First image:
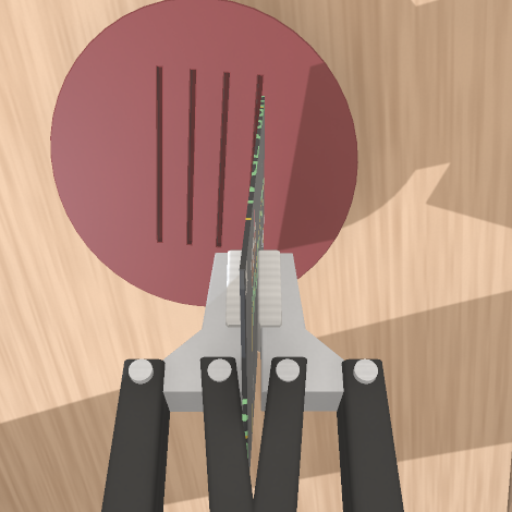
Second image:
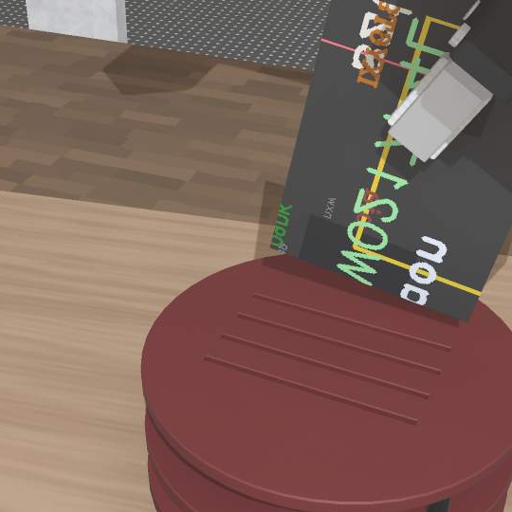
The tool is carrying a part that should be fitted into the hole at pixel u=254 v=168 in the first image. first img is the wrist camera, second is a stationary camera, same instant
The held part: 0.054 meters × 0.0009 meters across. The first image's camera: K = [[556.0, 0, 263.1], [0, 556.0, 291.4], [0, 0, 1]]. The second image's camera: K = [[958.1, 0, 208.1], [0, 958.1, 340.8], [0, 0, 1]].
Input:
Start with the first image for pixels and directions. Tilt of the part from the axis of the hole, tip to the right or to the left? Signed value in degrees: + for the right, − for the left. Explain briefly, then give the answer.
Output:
Tip at (262, 187)
50 mm back along its center line: (254, 282)
If it were straight, that would be at (256, 246)
The difference has a component of 2.6 px to the left
At about 4.49 px/mm, that's 2.6 / 4.49 = 0.6 mm
Its back end leans asin(0.6 / 50) = 1° that way, so its tip points to the right
So: 1
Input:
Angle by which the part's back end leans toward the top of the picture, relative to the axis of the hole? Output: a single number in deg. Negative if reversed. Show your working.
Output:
Tip at (262, 187)
50 mm back along its center line: (254, 282)
If it were straight, that would be at (256, 246)
The difference has a component of 37.2 px toward the bottom of the picture
At about 4.16 px/mm, that's 37.2 / 4.16 = 8.9 mm
Its back end leans asin(8.9 / 50) = 10° that way, so its tip points toward the top of the picture
So: -10
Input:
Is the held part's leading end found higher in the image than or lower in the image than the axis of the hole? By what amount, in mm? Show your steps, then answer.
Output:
Tip at (262, 187), hole at (254, 168)
Gap along the axis ≈ 10.8 mm
Pushed straight in, it lands at (263, 178)
Its miss has a component of 10.5 px toward the bottom of the picture
Scale that way ≈ 3.15 px/mm
Offset = 10.5 / 3.15 = 3.3 mm
So: lower, 3.3 mm
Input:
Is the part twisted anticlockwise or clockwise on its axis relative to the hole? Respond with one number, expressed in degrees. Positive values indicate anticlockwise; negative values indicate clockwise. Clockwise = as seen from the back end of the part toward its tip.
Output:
4
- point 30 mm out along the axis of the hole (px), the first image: (249, 193)
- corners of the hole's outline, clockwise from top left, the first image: (257, 77), (263, 78), (250, 247), (246, 247)
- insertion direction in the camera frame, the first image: [0.02, -0.43, 0.90]
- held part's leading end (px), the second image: (366, 283)
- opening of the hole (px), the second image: (347, 321)
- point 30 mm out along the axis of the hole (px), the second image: (357, 223)
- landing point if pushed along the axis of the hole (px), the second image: (363, 317)
